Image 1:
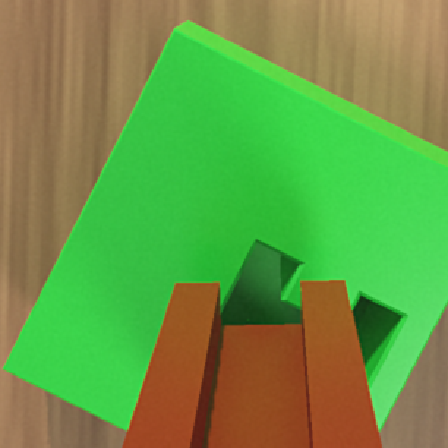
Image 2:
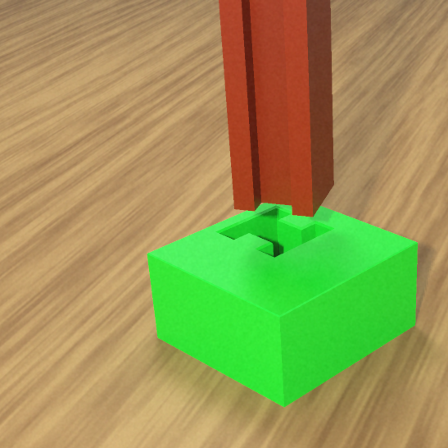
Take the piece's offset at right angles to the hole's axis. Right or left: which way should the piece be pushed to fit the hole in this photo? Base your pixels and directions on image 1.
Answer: It should be pushed to the right.

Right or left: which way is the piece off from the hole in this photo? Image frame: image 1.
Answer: It's off to the left.

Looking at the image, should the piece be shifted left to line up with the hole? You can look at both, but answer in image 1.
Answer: No

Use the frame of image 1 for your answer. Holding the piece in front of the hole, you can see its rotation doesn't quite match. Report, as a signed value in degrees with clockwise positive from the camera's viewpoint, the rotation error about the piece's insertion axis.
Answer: -28.1 degrees

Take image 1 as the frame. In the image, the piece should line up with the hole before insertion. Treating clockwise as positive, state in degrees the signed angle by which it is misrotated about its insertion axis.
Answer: -28.1°

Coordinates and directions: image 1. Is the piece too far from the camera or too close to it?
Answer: Too close to the camera, by 3.8 mm.

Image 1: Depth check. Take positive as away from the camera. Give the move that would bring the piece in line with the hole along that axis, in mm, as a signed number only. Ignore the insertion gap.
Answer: +3.8

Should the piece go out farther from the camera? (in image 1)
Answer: Yes
